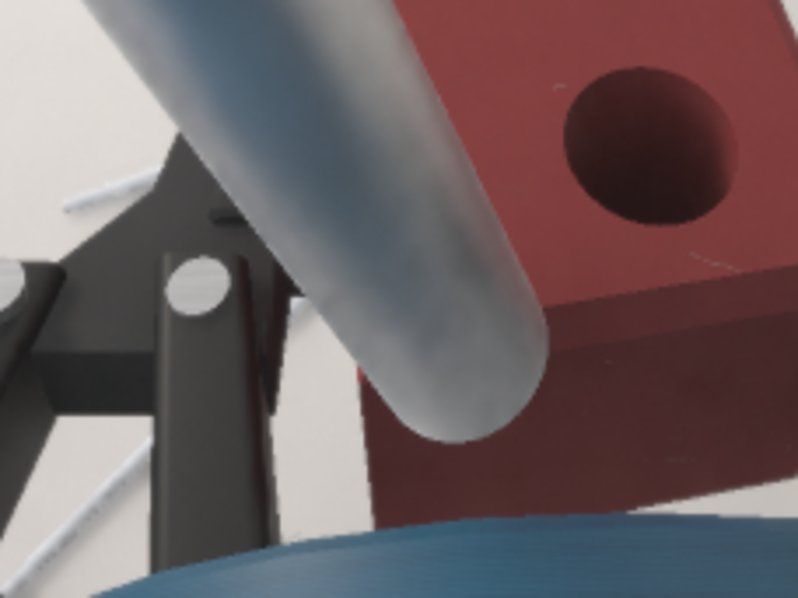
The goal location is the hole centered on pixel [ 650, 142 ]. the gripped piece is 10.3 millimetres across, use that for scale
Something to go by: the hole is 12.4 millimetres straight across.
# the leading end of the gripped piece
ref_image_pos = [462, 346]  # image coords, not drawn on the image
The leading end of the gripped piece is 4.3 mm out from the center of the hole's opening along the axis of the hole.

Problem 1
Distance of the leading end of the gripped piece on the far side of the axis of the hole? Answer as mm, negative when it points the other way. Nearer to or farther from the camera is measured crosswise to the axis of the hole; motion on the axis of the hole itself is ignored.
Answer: -18

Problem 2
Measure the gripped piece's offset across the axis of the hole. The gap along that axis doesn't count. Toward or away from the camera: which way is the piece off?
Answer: Toward the camera

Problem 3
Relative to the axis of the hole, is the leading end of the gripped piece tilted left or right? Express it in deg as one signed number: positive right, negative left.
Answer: 16

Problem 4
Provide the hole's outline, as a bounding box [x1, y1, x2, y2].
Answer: [563, 67, 738, 226]

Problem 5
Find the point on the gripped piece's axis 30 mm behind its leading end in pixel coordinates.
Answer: [283, 53]

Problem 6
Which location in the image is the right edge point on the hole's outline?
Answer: [738, 159]

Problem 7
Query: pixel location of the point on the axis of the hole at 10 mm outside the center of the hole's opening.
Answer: [669, 61]

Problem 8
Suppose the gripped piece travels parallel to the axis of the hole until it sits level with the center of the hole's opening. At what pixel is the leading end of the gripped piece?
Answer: [461, 375]
